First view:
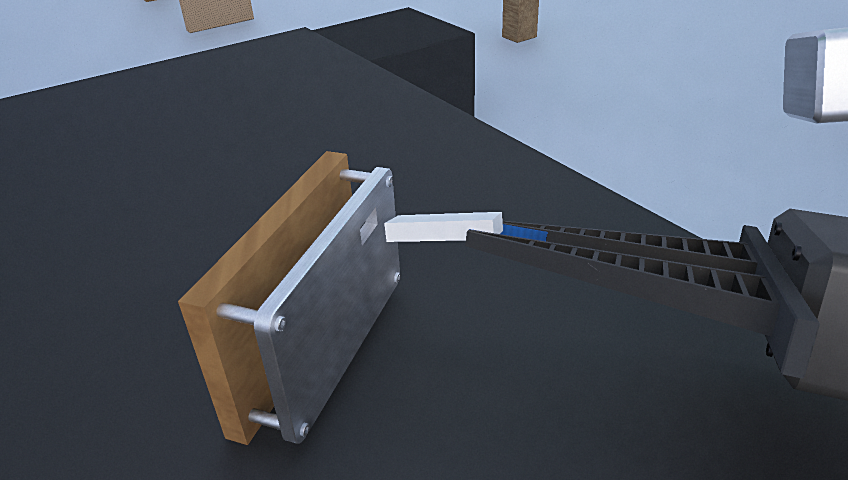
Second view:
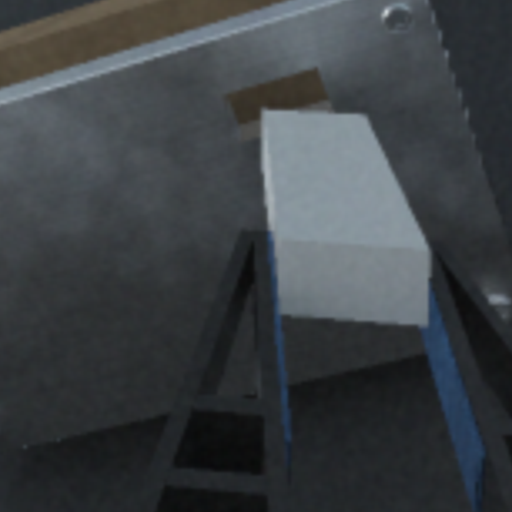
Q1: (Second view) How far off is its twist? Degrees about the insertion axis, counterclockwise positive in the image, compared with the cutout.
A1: -20
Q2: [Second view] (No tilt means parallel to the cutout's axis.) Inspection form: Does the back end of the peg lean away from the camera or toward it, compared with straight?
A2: The back end leans 11° toward the camera.
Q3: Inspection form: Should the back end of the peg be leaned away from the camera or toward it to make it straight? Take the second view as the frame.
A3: The back end should be leaned 11° away from the camera.
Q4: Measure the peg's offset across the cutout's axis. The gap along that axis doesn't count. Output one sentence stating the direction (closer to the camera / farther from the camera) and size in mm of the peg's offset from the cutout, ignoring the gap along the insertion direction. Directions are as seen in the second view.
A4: The peg is 1.4 mm farther from the camera.
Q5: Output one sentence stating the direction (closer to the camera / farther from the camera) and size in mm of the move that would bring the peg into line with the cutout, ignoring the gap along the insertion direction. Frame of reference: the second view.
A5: Move it 1.4 mm closer to the camera.
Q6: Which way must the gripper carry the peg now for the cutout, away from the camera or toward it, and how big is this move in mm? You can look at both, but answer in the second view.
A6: Toward the camera, 1.4 mm.
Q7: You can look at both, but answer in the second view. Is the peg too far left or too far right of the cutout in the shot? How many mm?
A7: Right, 4.8 mm
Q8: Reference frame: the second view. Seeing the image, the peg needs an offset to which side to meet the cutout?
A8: The left
